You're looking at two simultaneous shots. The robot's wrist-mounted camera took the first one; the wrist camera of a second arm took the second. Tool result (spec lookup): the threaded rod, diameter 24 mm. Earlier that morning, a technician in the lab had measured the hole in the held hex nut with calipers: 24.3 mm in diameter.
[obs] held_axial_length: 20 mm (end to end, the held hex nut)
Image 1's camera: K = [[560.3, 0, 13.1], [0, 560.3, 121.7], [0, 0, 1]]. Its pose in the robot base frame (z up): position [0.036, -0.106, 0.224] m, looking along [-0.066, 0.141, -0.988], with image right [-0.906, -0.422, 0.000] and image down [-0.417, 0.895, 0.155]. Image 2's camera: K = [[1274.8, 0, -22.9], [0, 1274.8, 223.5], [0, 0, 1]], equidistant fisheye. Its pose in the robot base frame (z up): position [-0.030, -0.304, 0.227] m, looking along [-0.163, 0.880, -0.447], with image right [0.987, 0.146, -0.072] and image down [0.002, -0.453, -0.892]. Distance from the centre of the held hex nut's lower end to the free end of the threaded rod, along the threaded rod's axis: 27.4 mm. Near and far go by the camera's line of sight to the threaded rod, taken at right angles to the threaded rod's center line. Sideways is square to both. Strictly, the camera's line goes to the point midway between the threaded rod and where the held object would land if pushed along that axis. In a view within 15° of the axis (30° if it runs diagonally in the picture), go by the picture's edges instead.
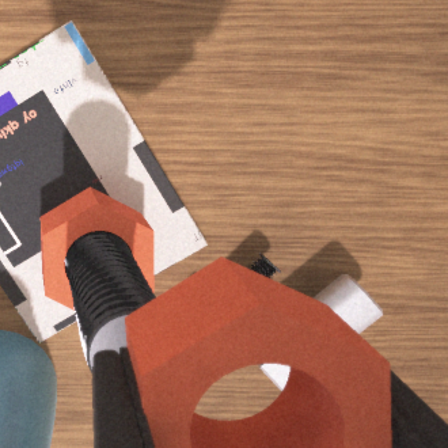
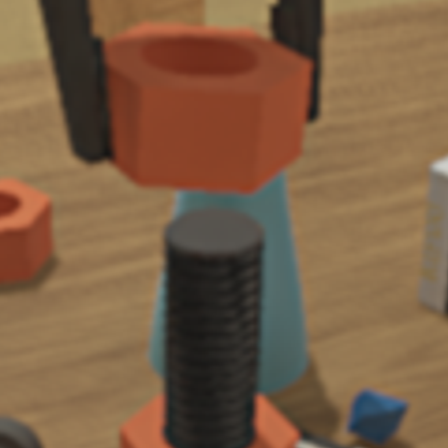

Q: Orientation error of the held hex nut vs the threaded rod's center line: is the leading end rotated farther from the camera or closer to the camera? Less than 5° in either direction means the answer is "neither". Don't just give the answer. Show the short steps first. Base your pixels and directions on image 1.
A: If it were straight, the held hex nut would be seen about 37° from end-on
It's seen about 34° from end-on
Its tail end leans 37 - 34 = 3° closer to the camera, so its leading end points farther from the camera
So: neither
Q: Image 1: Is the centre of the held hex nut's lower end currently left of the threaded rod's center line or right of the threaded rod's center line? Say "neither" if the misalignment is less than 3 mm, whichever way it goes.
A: right
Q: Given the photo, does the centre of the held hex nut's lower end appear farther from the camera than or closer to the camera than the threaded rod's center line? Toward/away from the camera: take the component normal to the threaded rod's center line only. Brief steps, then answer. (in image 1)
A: Image 1: leading end at (227, 363), threaded rod at (133, 355)
Image 2: leading end at (193, 150), threaded rod at (213, 229)
Let g be the gap along the axis, d the offset away from image 1's camera, and s the offset to the right in image 1
s ≈ 17.7 mm
In image 1 it looks 6.9 mm out along the axis: 0.55 g + 0.83 d - 0.09 s = 6.9
In image 2 it looks 15.8 mm out along the axis: 0.89 g + 0.27 d - 0.36 s = 15.8
Solving: g = 27.3 mm, d = -7.9 mm
So: closer
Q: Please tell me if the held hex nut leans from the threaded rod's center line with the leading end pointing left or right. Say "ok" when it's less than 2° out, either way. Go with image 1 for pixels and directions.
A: right
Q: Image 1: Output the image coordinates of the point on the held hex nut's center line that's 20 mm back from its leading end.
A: (265, 432)
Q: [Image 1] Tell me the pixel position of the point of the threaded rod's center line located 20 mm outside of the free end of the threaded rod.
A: (152, 407)
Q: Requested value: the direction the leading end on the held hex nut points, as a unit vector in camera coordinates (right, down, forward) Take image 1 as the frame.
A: [0.06, -0.13, 0.99]
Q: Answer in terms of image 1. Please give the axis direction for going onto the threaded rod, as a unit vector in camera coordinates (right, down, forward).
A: [0.00, -0.16, 0.99]
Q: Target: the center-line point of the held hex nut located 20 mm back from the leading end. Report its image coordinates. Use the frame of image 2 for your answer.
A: (199, 57)
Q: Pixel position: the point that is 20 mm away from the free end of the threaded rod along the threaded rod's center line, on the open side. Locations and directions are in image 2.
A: (214, 147)
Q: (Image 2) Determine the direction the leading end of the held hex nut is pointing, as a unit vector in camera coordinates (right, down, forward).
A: [0.00, 0.89, 0.45]
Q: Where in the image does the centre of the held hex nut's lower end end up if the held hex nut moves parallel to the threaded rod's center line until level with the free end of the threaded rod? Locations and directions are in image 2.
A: (192, 269)
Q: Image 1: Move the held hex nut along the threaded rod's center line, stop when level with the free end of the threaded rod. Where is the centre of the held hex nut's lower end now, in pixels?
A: (184, 298)
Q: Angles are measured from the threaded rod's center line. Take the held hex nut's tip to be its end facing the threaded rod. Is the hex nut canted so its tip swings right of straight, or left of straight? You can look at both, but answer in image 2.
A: Left
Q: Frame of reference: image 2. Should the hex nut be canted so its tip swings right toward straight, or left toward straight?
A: Right
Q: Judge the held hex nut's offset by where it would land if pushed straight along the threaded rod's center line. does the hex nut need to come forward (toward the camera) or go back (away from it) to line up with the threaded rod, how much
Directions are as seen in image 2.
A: back, 18.8 mm
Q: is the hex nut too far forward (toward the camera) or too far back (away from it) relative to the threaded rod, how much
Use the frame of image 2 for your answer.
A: too far forward, 18.8 mm
